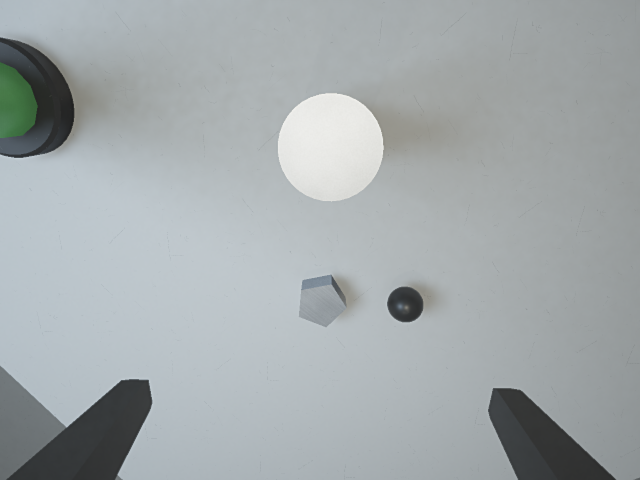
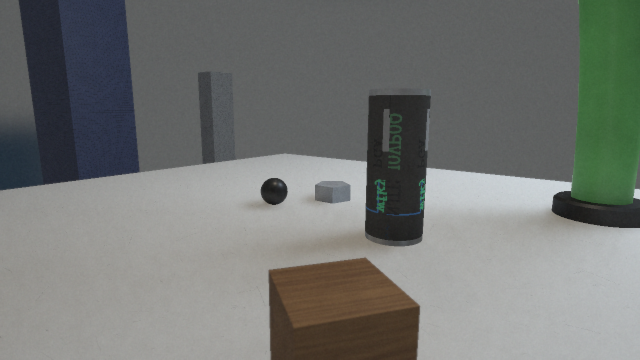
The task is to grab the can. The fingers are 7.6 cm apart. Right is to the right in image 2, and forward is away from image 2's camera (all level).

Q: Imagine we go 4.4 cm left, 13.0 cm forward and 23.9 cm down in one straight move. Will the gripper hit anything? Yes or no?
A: No
